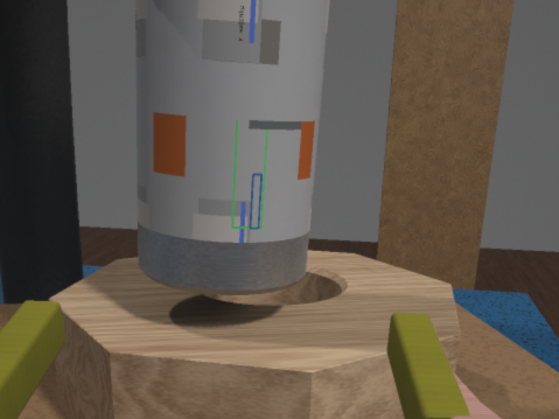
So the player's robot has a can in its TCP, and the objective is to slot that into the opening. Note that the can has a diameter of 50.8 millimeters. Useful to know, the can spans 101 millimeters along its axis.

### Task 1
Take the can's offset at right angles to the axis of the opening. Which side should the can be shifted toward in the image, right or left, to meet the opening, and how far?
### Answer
Right, 15 mm

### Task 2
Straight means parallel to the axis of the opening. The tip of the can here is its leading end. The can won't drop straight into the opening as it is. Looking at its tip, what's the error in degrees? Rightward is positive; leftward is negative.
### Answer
-2°

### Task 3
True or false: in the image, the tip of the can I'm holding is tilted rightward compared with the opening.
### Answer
False

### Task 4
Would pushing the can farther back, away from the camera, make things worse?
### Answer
No

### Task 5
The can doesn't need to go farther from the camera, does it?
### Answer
Yes, it does.
